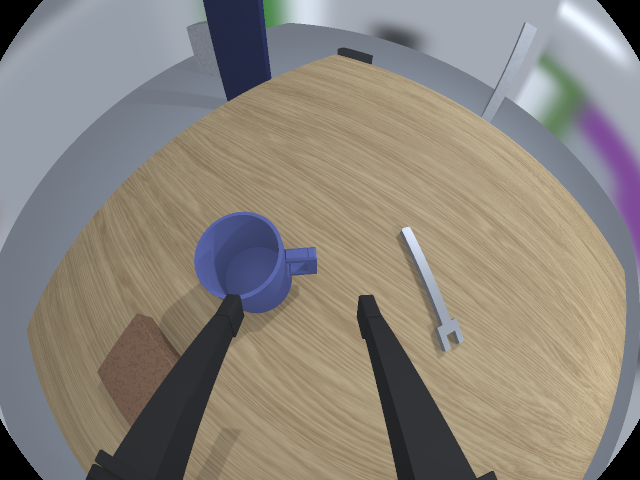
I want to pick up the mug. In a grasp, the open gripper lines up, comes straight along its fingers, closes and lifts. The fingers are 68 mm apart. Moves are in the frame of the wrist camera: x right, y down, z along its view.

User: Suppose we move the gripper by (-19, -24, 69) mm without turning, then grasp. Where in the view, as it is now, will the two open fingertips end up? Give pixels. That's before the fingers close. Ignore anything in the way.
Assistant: (247, 257) and (323, 257)

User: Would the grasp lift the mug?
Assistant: Yes

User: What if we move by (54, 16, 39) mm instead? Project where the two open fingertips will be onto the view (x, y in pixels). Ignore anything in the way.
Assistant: (330, 313) and (414, 308)

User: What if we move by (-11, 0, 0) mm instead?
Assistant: (225, 304) and (338, 307)
